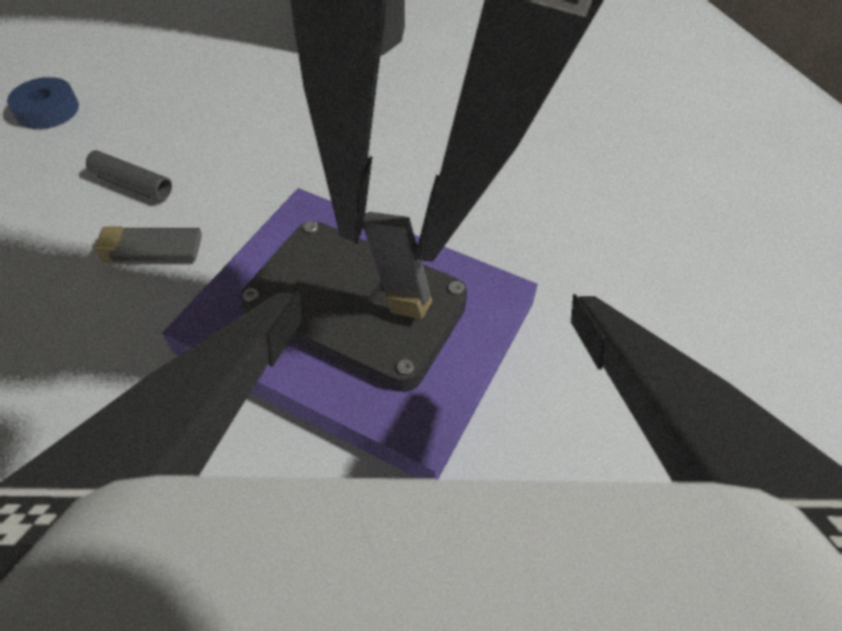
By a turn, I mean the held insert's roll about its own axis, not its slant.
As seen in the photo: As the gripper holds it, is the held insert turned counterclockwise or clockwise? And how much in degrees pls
Clockwise, 13°
